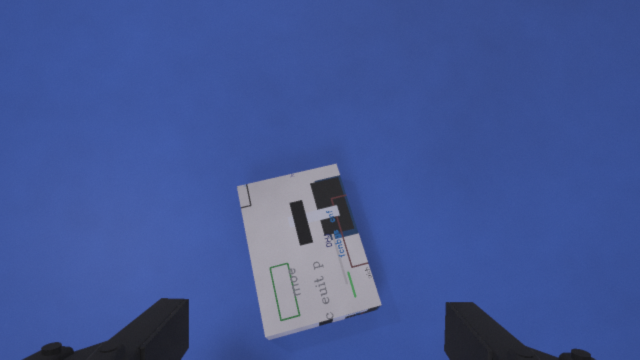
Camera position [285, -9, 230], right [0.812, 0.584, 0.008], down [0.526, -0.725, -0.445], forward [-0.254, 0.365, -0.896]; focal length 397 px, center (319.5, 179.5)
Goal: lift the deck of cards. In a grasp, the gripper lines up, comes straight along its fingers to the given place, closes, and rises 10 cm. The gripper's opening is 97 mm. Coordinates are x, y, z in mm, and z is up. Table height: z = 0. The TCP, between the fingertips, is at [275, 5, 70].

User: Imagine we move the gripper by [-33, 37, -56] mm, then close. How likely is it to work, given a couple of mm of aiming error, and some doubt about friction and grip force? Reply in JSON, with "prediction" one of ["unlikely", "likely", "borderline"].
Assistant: {"prediction": "borderline"}
